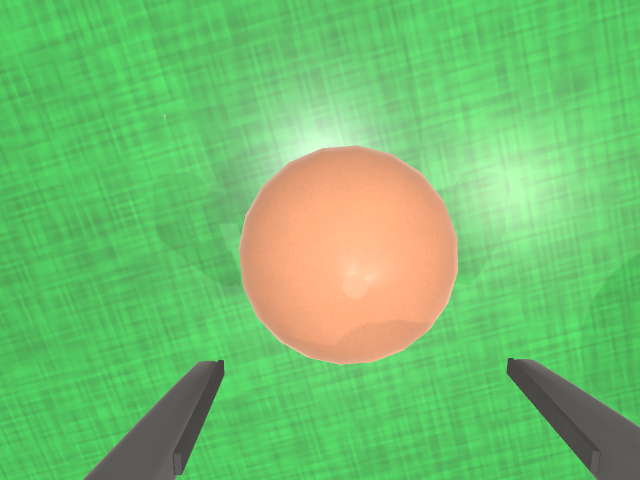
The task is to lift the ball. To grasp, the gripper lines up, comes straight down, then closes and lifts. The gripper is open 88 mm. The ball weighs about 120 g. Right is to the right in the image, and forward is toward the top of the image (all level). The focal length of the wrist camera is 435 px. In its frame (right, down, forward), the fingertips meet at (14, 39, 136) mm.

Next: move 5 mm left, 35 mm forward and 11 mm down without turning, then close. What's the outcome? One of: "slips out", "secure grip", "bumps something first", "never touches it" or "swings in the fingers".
secure grip

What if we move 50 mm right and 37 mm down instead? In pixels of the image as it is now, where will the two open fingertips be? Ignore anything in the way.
(369, 322) and (592, 320)

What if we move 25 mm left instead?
(143, 367) and (426, 365)

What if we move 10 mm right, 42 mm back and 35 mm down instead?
(271, 421) and (486, 420)
